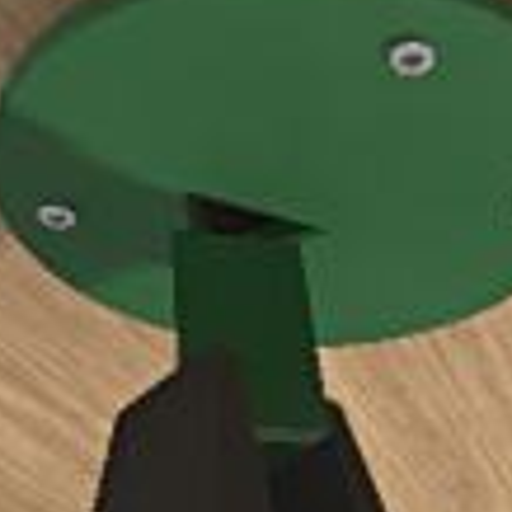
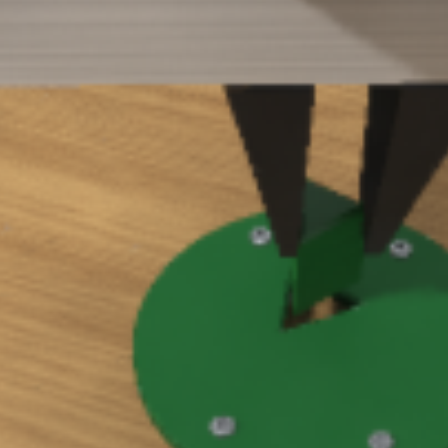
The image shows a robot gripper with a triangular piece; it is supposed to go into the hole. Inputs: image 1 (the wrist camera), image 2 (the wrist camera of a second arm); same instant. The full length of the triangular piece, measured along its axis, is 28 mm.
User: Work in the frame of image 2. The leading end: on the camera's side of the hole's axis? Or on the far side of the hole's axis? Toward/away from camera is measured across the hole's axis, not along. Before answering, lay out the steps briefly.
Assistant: Image 2: leading end at [314, 284], hole at [312, 298]
Image 1: leading end at [227, 255], hole at [239, 234]
Let g be the gap along the axis, d the offset away from image 2's camera, and s the offset to the right in image 2
s ≈ 0.2 mm
In image 2 it looks 2.8 mm out along the axis: 0.65 g + 0.76 d = 2.8
In image 1 it looks -1.3 mm across the axis (right is positive): -0.72 d - 0.69 s = -1.3
Solving: g = 2.4 mm, d = 1.6 mm
=> Far side

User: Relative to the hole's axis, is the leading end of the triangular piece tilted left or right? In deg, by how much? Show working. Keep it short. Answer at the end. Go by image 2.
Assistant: Leading end at [314, 284]
20 mm back along its center line: [319, 228]
If it were straight, that would be at [315, 212]
The difference has a component of 4.6 px right
At about 5.47 px/mm, that's 4.6 / 5.47 = 0.8 mm
Its back end leans asin(0.8 / 20) = 2° that way, so its leading end points left
=> Left, 2°

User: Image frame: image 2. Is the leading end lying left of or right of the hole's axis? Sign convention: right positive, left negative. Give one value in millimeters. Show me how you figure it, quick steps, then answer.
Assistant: Leading end at [314, 284], hole at [312, 298]
Gap along the axis ≈ 2.4 mm
Pushed straight in, it lands at [313, 292]
Its miss has a component of 1.2 px right
Scale that way ≈ 5.09 px/mm
Offset = 1.2 / 5.09 = 0.2 mm
=> 0.2

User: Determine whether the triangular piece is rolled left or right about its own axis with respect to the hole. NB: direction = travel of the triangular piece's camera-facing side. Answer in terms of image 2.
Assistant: Right

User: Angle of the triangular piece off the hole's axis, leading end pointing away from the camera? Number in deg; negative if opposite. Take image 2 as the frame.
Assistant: 11

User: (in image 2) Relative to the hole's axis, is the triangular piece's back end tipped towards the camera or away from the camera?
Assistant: Towards

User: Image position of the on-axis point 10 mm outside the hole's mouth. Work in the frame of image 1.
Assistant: [236, 307]

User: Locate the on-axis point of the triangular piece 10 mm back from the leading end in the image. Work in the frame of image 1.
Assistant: [233, 321]

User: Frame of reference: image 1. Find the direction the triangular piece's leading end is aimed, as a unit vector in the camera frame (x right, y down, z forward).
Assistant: [-0.07, -0.67, 0.74]

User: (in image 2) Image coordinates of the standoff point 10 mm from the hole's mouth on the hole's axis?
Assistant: [313, 264]

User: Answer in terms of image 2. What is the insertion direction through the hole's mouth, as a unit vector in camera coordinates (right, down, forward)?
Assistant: [-0.03, 0.66, 0.75]

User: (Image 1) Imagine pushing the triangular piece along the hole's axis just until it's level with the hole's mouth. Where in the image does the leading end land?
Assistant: [227, 238]
